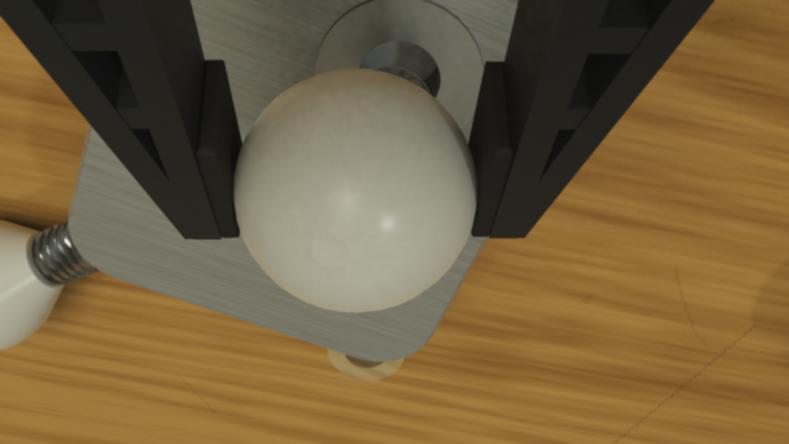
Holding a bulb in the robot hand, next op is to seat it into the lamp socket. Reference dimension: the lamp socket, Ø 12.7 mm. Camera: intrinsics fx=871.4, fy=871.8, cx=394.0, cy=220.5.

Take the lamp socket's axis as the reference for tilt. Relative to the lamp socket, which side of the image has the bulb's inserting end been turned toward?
Right
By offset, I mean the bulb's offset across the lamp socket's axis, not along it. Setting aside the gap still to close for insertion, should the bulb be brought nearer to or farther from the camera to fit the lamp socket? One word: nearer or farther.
farther
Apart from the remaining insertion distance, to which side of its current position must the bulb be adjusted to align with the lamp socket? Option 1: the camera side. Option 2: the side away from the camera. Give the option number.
2
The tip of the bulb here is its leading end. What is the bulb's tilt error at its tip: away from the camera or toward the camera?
The tip is off by 4° away from the camera.
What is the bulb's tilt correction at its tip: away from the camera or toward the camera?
The tip needs 4° toward the camera.
